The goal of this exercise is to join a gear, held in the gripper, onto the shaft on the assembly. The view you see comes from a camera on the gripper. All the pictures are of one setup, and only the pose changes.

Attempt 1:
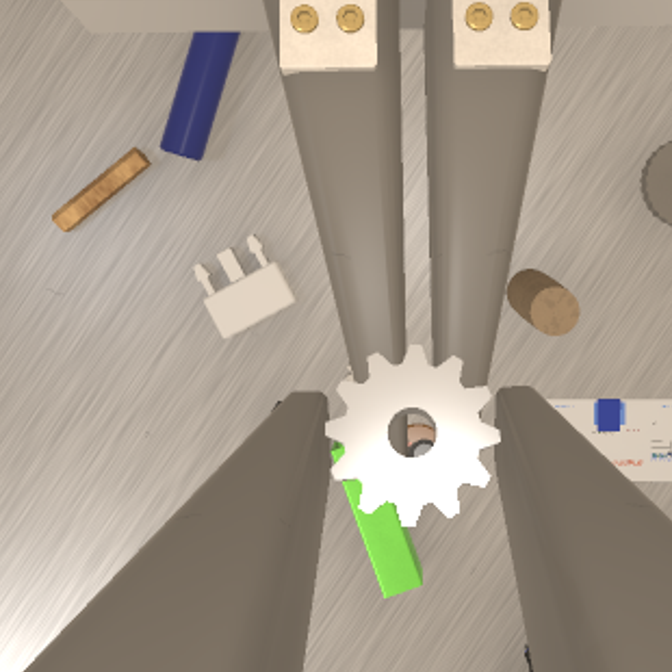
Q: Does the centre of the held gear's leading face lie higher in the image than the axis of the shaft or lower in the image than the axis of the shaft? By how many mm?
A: Higher, 3 mm

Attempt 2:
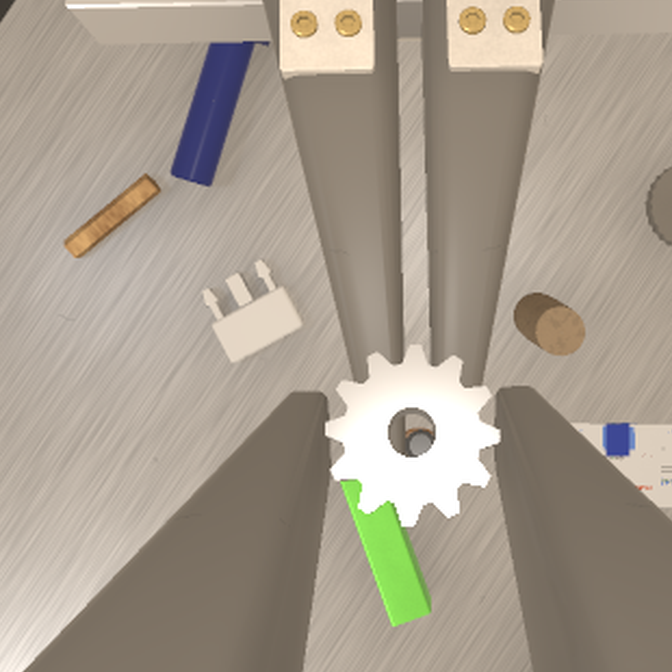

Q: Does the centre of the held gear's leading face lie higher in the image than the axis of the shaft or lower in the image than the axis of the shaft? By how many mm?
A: Higher, 1 mm
